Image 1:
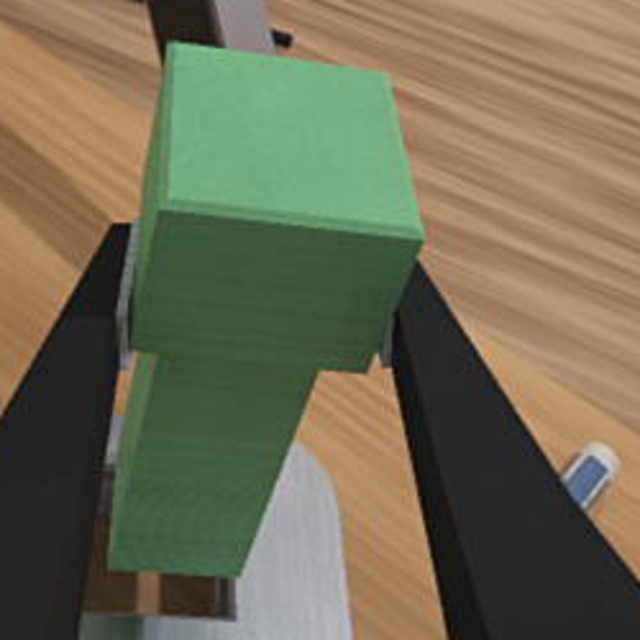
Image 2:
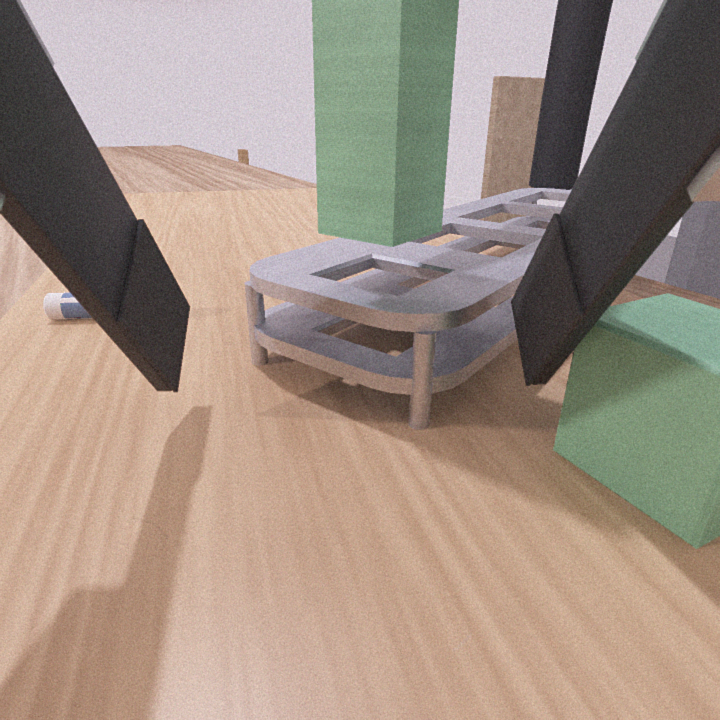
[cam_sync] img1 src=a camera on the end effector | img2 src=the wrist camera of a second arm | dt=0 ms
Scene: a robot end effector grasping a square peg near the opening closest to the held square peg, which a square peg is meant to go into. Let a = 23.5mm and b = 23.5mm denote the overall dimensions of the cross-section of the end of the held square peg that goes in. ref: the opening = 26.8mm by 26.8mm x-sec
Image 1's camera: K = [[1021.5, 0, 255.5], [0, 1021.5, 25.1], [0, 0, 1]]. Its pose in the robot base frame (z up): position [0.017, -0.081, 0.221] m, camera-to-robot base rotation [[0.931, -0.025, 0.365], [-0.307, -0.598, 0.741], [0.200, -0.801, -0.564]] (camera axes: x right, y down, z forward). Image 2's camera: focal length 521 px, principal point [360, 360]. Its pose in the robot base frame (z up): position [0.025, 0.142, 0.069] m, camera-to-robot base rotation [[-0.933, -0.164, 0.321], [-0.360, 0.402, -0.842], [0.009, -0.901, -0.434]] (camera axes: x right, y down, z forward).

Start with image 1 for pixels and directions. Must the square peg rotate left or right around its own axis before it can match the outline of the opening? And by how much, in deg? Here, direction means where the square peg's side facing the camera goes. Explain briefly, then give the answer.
Across its tip, its midline runs from [112, 504] to [238, 513]
Matched to the opening, that would run from [112, 504] to [238, 513]
So it's rolled about 0°
Answer: 0°

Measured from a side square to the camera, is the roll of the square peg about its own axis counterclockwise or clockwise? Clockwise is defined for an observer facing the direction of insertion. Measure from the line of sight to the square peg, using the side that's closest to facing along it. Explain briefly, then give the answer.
Across its tip, its midline runs from [112, 504] to [238, 513]
Square to the camera, that would run from [115, 489] to [237, 528]
So it's rolled about 14° counterclockwise
Answer: counterclockwise
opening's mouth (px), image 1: [160, 538]
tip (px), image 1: [176, 508]
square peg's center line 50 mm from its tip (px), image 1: [225, 339]
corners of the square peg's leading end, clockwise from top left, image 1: [117, 445], [237, 455], [240, 577], [107, 569]
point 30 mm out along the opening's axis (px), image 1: [186, 448]
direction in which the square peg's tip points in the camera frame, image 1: [-0.20, 0.80, 0.56]
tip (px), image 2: [380, 232]
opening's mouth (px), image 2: [383, 272]
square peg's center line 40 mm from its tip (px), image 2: [385, 58]
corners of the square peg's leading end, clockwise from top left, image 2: [317, 233], [371, 220], [441, 231], [392, 247]
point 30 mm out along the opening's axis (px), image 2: [387, 153]
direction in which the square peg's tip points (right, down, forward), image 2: [-0.01, 0.90, 0.43]
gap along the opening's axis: 10.6 mm
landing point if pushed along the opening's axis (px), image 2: [379, 271]
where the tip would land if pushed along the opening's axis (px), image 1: [167, 538]

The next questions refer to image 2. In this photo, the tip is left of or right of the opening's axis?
left
